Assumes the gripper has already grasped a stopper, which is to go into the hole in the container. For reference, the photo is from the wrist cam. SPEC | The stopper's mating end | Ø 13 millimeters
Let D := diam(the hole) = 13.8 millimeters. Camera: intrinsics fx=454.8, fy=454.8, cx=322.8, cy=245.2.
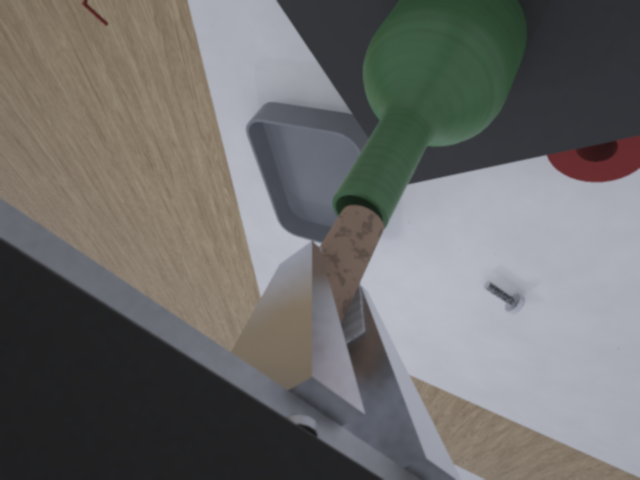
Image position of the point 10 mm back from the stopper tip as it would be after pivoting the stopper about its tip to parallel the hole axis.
(346, 250)
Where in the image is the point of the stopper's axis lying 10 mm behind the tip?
(346, 250)
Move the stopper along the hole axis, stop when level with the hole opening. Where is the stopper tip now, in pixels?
(368, 211)
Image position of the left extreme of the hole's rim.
(336, 201)
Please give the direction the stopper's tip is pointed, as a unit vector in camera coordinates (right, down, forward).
[0.43, -0.74, 0.51]
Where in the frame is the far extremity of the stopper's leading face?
(356, 232)
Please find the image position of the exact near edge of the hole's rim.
(366, 199)
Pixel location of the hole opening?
(358, 213)
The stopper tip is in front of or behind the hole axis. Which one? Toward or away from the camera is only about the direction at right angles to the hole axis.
in front
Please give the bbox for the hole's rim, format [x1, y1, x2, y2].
[335, 195, 382, 231]
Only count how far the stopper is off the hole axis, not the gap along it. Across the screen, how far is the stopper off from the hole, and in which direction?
1.8 mm to the right
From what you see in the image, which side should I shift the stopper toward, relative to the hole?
The left
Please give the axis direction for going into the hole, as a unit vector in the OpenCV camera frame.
[0.43, -0.74, 0.51]
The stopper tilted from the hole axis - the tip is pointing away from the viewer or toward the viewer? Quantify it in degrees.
0°
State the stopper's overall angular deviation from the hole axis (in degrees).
0
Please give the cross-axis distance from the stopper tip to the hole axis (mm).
3.5
